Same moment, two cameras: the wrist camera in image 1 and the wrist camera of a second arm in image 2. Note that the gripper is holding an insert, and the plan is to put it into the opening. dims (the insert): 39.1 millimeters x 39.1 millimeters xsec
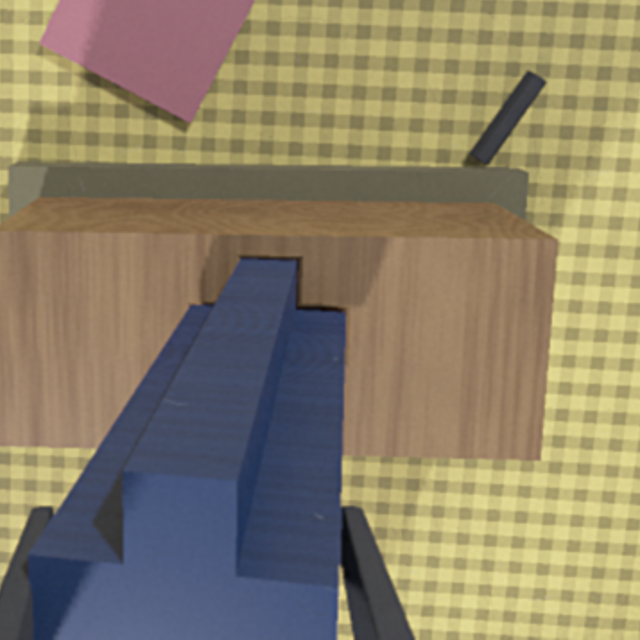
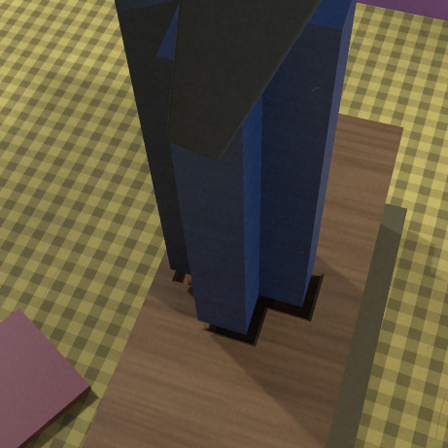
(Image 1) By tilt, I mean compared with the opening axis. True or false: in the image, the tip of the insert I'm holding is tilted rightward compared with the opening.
True
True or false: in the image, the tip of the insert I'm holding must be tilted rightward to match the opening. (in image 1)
False
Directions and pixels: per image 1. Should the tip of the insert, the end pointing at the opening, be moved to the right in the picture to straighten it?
No
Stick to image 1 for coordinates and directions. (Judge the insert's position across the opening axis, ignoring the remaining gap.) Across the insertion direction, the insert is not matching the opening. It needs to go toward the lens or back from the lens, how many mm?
Back from the lens, 2 mm.
